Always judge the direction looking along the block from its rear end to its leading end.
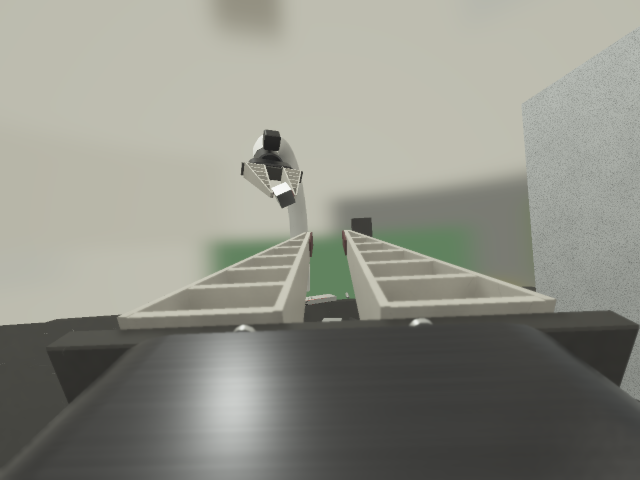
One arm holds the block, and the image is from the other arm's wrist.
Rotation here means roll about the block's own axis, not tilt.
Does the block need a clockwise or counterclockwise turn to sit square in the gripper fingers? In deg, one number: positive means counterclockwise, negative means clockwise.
30
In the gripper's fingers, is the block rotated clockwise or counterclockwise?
Clockwise
